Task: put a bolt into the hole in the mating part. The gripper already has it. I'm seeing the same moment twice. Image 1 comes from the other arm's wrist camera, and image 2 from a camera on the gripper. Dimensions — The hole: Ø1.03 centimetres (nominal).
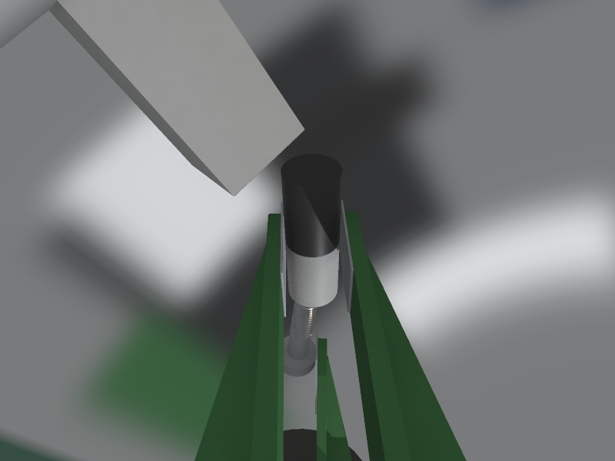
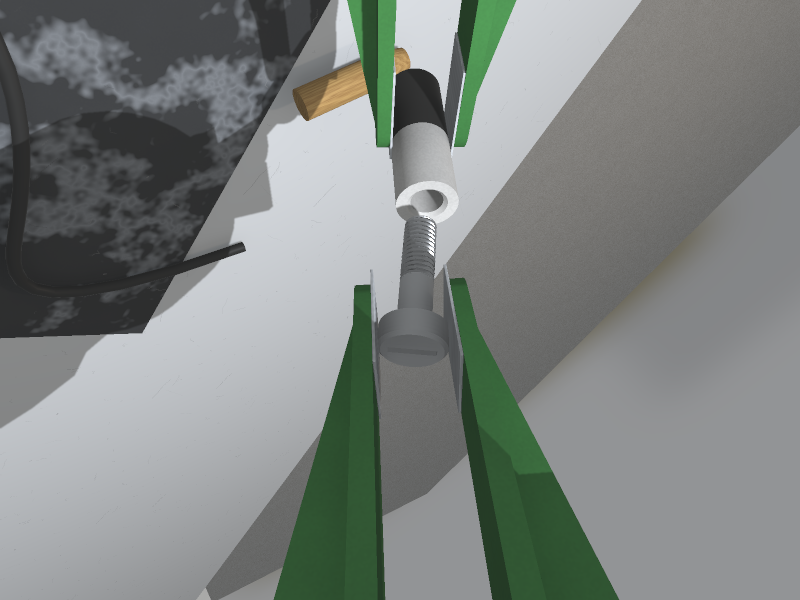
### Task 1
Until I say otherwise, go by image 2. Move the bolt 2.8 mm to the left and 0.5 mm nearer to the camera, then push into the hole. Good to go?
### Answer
Not yet. That move goes the wrong way. Swing the bolt's rear end 8° to the right, pivoting on its tip. Move the bolt 2.8 mm to the right and 0.5 mm nearer to the camera. Then push it straight in.

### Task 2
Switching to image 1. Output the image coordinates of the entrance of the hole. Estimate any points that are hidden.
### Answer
x=313, y=288

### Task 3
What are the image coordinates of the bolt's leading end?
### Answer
x=306, y=299

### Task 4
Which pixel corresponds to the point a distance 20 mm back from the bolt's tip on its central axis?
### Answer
x=301, y=329

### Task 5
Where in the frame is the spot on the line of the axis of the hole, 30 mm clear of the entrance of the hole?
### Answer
x=313, y=333

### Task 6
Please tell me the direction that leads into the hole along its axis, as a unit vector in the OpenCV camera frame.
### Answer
[-0.01, -0.76, -0.65]

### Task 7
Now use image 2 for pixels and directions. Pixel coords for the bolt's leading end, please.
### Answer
x=420, y=225

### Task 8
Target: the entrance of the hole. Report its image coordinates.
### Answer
x=427, y=204

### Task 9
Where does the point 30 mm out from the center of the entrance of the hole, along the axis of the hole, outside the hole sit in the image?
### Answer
x=437, y=282

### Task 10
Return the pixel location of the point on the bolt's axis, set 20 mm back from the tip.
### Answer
x=417, y=277

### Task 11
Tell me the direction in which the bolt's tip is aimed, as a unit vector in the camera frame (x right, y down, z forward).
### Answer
[0.07, -0.82, 0.57]

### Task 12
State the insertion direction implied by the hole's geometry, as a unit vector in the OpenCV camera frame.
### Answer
[-0.07, -0.83, 0.56]

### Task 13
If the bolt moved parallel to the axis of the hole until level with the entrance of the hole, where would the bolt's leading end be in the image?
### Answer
x=418, y=206

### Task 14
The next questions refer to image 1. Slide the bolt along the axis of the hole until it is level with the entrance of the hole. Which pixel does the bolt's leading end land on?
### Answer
x=306, y=286

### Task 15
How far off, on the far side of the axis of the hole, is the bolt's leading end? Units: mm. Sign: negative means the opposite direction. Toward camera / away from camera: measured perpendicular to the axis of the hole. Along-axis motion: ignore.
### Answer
+0.9

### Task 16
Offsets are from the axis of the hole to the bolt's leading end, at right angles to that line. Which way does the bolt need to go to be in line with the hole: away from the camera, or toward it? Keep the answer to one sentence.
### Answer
It needs to go toward the camera.
